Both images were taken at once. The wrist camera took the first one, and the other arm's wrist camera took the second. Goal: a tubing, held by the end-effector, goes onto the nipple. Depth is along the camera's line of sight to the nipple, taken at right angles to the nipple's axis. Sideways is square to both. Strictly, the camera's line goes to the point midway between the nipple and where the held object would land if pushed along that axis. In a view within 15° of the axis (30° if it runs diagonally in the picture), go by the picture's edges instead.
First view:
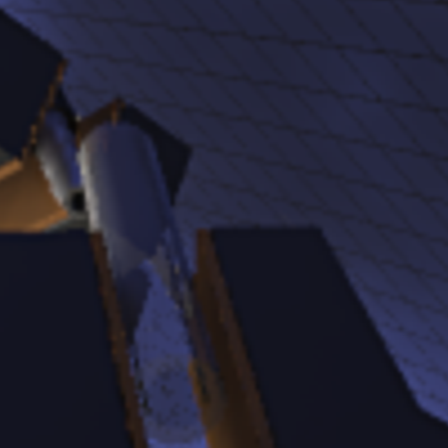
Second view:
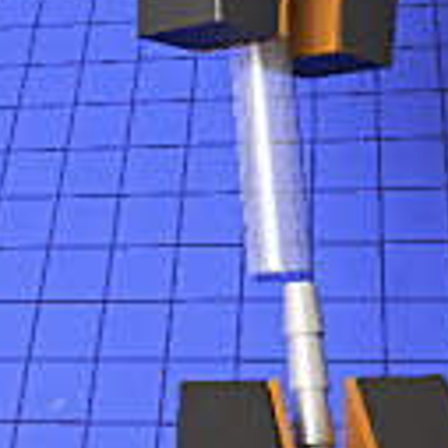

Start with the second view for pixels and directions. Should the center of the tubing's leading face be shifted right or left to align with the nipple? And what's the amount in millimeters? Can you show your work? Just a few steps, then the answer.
Leading end at (281, 277), nipple at (299, 286)
Gap along the axis ≈ 2.7 mm
Pushed straight on, it lands at (284, 301)
Its miss has a component of 16.7 px left
Scale that way ≈ 9.48 px/mm
Offset = 16.7 / 9.48 = 1.8 mm
Answer: 1.8 mm right
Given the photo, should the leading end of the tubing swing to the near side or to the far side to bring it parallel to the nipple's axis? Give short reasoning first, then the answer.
Leading end at (281, 277)
20 mm back along its center line: (265, 100)
If it were straight, that would be at (265, 107)
The difference has a component of 7.9 px to the near side
At about 3.28 px/mm, that's 7.9 / 3.28 = 2.4 mm
Its back end leans asin(2.4 / 20) = 7° that way, so its leading end points to the far side
Answer: near side
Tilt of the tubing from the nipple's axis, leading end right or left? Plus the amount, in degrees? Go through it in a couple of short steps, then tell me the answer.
Leading end at (281, 277)
20 mm back along its center line: (265, 100)
If it were straight, that would be at (265, 107)
The difference has a component of 1.2 px right
At about 8.77 px/mm, that's 1.2 / 8.77 = 0.1 mm
Its back end leans asin(0.1 / 20) = 0° that way
Answer: 0°
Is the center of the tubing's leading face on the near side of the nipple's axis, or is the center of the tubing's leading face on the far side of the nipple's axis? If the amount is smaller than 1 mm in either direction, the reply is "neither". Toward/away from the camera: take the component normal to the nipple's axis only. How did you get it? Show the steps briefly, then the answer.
The second view: leading end at (281, 277), nipple at (299, 286)
The first view: leading end at (117, 156), nipple at (80, 202)
Let g be the gap along the axis, d the offset away from the second view's camera, and s the offset to the right in the second view
s ≈ -1.8 mm
In the second view it looks 1.1 mm out along the axis: 0.97 g - 0.26 d = 1.1
In the first view it looks 4.9 mm across the axis (right is positive): 0.93 d + 0.36 s = 4.9
Solving: g = 2.7 mm, d = 6.0 mm
Answer: far side
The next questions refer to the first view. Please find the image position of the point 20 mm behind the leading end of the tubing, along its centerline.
(141, 257)
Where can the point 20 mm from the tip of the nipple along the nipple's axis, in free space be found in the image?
(119, 287)
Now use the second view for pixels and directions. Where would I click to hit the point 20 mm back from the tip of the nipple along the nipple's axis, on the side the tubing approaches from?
(281, 109)
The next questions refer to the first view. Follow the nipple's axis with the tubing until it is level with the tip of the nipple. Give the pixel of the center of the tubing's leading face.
(111, 147)
